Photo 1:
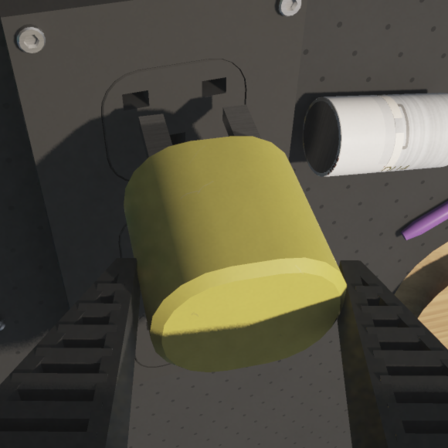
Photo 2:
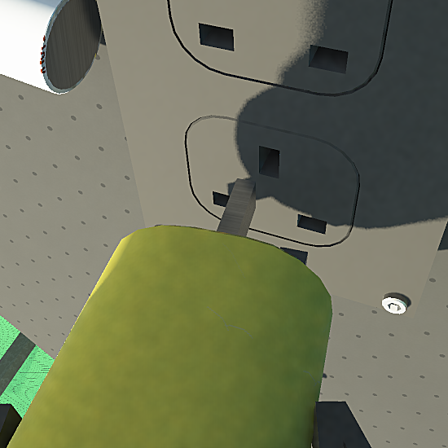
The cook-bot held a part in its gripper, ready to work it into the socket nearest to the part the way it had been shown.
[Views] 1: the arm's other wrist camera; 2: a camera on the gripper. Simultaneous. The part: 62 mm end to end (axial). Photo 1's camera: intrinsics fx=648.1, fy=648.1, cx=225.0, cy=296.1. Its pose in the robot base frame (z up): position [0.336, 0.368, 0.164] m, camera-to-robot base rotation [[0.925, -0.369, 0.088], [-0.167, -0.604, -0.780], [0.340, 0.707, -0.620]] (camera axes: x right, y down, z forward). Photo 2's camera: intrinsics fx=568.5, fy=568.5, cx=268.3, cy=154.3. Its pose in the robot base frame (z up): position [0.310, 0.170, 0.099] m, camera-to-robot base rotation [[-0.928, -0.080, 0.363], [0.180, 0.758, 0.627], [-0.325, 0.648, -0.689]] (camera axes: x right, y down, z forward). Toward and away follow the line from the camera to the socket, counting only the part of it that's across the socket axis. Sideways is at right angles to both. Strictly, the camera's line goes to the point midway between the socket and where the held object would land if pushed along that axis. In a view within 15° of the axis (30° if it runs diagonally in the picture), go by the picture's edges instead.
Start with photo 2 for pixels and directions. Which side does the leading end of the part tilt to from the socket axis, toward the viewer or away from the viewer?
away
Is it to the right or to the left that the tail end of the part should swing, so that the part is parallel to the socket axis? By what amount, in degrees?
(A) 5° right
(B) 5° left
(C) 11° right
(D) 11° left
B
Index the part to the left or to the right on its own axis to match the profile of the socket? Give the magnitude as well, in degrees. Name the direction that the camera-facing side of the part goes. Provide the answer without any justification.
0°
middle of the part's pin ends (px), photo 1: [192, 145]
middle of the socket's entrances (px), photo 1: [176, 124]
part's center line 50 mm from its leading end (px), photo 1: [238, 282]
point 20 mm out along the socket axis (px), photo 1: [199, 165]
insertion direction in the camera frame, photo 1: [-0.34, -0.71, 0.62]
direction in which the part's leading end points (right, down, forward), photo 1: [-0.23, -0.76, 0.61]
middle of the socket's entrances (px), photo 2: [268, 185]
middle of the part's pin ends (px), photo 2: [247, 216]
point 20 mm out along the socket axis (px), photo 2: [237, 251]
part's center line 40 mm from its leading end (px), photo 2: [187, 387]
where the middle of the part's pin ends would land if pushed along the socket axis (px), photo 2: [263, 183]
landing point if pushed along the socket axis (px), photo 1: [181, 124]
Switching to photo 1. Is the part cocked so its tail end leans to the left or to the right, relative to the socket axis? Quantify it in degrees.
left, 7°
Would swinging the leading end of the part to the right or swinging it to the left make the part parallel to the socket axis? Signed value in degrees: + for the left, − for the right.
7
